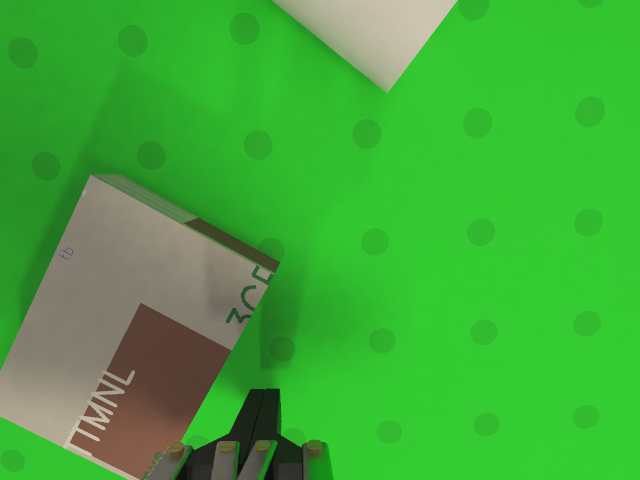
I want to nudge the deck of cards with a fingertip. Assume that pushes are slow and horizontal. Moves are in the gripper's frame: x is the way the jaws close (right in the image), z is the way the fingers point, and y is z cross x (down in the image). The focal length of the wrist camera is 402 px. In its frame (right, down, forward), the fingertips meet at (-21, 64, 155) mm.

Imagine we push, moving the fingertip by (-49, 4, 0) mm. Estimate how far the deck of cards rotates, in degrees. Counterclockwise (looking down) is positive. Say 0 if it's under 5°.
-27
